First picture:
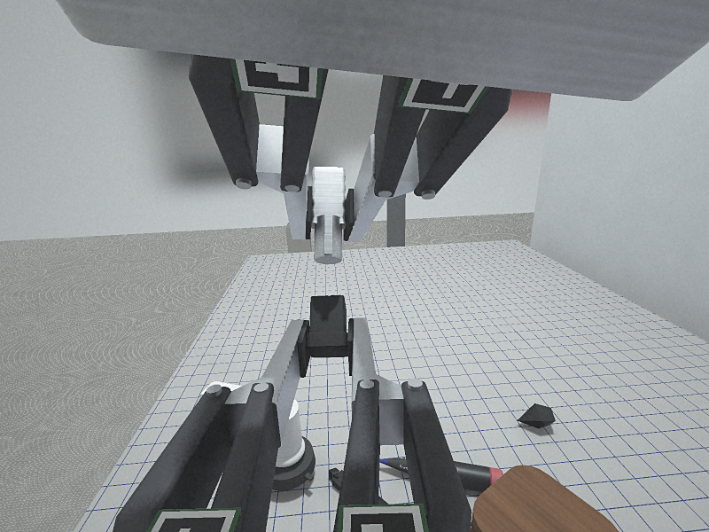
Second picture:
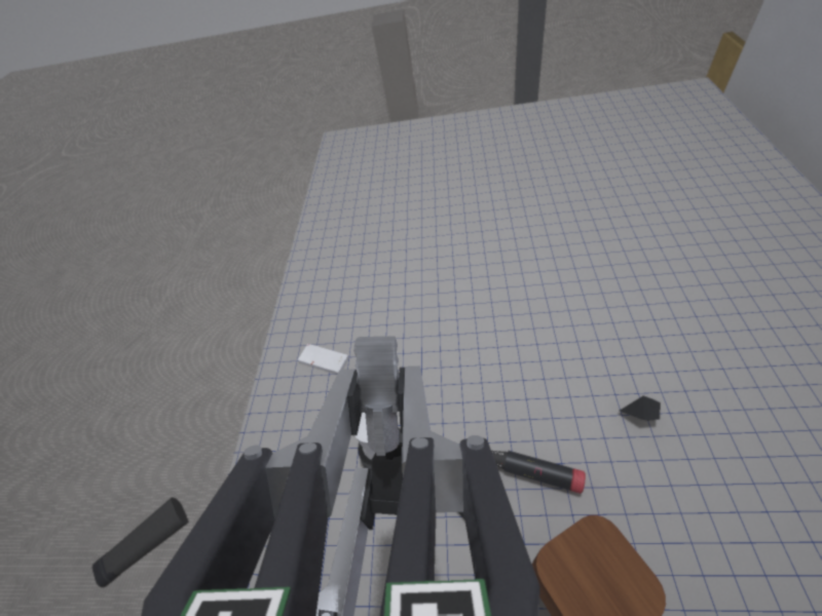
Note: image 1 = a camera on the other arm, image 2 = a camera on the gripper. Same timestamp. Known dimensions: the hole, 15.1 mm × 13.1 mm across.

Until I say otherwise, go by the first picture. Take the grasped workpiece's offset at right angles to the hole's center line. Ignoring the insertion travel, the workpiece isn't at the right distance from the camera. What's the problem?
It's too close to the camera.
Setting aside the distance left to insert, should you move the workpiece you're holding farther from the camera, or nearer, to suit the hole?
Farther
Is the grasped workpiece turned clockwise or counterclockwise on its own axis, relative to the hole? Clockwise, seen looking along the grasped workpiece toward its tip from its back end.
counterclockwise
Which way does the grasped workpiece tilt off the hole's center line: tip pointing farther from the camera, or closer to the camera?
farther
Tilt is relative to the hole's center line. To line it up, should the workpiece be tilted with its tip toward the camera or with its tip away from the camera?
Tilt it 11° with its tip toward the camera.
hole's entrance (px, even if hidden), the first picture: (329, 302)
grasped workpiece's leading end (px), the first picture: (328, 260)
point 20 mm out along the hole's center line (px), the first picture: (329, 265)
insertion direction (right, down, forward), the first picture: [0.02, 0.90, -0.44]
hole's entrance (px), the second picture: (392, 450)
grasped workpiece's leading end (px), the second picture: (383, 443)
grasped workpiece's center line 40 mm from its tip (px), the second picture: (376, 352)
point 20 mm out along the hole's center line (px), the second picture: (391, 408)
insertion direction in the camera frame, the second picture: [0.03, 0.99, 0.10]
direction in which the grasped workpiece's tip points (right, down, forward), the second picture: [0.05, 0.96, 0.28]
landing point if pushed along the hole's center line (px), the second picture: (384, 473)
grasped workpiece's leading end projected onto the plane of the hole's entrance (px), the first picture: (327, 286)
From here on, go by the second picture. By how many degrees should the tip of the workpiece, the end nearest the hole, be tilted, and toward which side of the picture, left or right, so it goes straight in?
2° to the left
